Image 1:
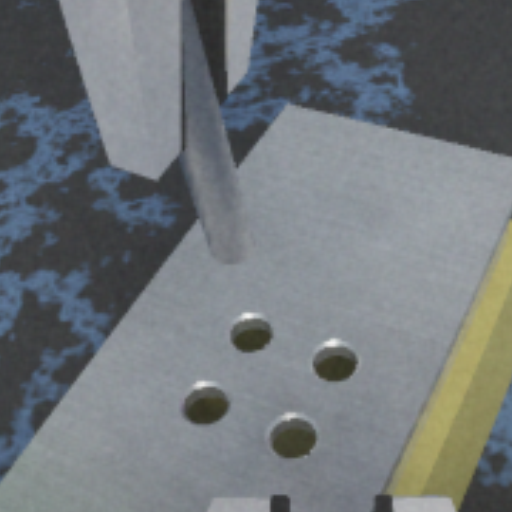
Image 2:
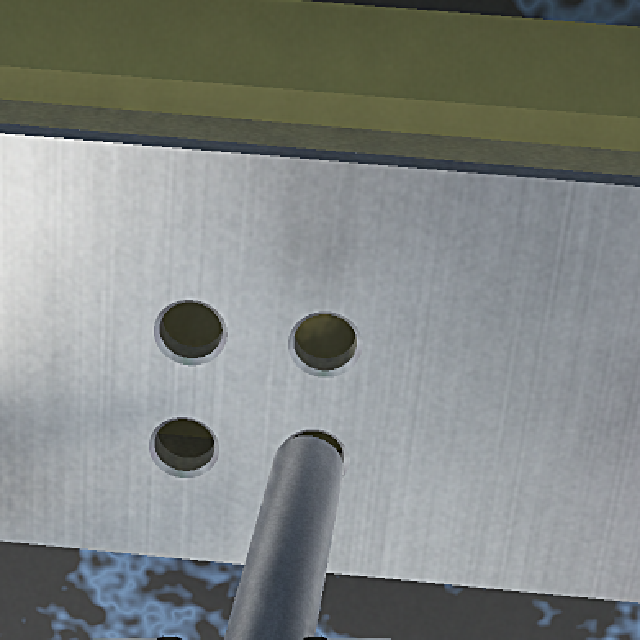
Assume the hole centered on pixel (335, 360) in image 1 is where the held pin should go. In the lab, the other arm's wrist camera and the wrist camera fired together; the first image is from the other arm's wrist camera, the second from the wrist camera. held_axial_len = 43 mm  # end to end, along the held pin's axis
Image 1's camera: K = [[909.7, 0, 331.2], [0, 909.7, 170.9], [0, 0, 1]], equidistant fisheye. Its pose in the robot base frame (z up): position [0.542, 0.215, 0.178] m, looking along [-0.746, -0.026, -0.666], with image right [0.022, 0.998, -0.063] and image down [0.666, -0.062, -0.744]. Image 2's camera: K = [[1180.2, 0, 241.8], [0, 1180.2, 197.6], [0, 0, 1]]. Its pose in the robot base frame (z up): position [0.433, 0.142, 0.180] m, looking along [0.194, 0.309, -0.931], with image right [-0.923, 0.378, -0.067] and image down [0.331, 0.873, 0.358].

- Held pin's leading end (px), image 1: x=232, y=246
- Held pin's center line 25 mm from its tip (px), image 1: x=193, y=116
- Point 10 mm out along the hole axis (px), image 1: x=330, y=319
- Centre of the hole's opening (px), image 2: x=313, y=460
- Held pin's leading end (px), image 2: x=308, y=466
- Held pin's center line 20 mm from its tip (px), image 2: x=274, y=617
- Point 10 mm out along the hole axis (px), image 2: x=312, y=515
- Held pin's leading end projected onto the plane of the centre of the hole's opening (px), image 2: x=311, y=352
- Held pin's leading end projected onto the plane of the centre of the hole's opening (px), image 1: x=252, y=340
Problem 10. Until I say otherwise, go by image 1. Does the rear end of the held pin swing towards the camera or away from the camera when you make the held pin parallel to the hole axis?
Away
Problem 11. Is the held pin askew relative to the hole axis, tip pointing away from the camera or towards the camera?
Away
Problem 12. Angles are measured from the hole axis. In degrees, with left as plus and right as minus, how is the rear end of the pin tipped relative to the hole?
+3°
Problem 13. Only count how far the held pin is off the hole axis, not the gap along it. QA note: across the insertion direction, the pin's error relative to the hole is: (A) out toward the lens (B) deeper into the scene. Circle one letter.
B
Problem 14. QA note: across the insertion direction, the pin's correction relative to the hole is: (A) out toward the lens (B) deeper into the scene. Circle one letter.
A
